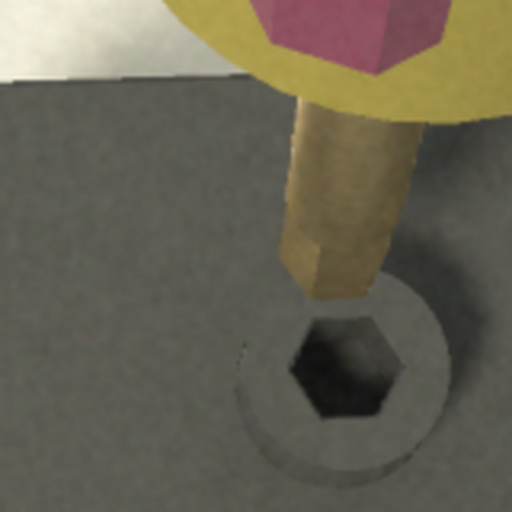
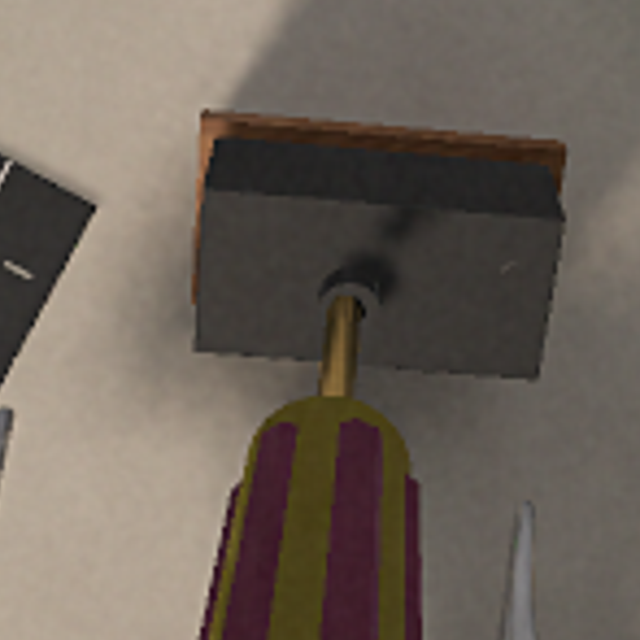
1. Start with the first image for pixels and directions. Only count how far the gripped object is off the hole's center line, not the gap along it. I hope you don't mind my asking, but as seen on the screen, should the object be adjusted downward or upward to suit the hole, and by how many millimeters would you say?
Downward, 4.0 mm
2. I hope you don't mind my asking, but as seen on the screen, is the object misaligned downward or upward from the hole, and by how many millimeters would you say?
Upward, 4.0 mm
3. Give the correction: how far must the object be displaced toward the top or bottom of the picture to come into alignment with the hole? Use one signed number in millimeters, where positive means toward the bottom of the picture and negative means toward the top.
+4.0 mm
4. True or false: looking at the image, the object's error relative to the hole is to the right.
False
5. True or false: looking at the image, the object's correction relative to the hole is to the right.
True
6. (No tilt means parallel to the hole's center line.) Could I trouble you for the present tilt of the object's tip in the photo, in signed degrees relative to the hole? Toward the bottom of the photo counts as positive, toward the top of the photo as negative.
+3°
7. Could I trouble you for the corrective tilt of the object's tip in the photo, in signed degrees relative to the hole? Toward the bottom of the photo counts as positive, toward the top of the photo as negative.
-3°
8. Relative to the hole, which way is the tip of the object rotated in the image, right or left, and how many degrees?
Right, 2 degrees
